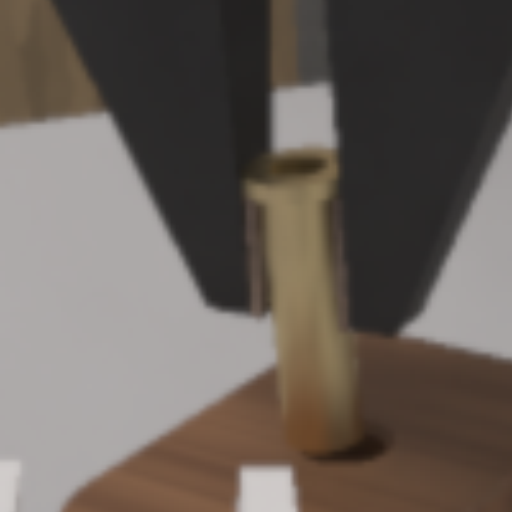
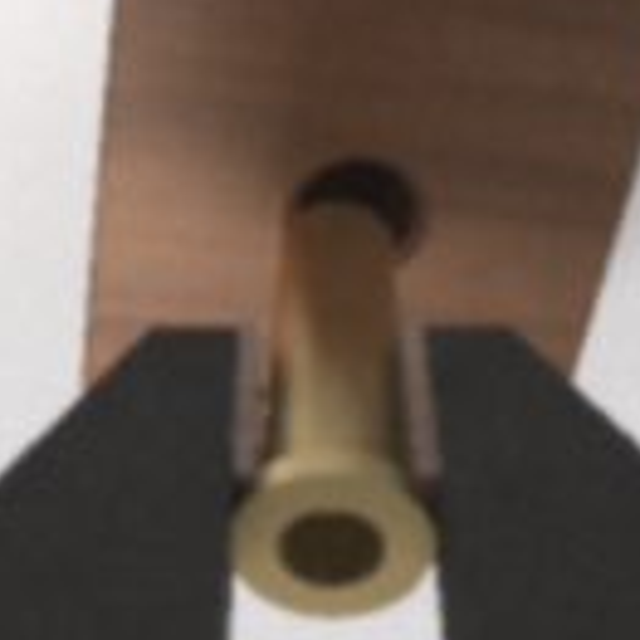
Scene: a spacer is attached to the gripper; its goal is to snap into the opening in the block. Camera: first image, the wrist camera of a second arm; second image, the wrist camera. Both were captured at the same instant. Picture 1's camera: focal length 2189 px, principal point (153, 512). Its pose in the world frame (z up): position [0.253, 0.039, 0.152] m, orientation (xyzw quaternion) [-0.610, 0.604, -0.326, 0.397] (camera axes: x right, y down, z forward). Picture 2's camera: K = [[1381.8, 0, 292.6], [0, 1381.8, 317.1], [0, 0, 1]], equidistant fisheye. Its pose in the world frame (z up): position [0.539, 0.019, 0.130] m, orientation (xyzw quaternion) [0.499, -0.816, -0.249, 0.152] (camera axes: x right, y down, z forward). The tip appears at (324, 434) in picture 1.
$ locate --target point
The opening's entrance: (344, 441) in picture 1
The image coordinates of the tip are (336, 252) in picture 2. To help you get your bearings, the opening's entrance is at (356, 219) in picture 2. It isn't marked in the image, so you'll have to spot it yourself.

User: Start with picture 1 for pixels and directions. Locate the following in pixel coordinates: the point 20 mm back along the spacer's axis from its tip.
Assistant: (308, 279)

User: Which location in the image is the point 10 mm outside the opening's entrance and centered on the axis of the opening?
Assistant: (341, 365)

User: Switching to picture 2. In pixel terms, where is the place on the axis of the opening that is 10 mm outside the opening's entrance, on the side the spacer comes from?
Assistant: (361, 286)

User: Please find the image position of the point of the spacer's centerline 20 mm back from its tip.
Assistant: (333, 409)

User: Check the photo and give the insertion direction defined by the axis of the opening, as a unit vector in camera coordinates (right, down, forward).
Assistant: [0.00, -0.56, 0.83]

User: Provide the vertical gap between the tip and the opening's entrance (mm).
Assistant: 2

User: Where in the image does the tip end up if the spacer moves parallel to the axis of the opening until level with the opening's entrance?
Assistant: (336, 242)

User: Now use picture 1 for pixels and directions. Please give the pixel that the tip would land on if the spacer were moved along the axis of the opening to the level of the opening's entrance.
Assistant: (324, 446)

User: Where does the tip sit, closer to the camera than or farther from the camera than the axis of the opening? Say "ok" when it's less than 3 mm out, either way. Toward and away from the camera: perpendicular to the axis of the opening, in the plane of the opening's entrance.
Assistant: ok

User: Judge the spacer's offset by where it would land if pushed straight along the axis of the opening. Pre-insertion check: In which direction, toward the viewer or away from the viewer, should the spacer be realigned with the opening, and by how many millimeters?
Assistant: Away from the viewer, 1 mm

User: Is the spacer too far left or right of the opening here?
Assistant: left

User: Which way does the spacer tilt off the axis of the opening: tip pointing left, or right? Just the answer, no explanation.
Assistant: right

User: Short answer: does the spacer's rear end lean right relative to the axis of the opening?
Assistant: no

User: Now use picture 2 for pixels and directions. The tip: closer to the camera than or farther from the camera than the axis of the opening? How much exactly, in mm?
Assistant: 2 mm farther

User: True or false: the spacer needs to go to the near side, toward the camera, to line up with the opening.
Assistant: True

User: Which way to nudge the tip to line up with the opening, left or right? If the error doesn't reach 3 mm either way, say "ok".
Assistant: ok

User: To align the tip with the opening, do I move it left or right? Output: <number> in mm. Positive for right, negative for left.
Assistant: +2
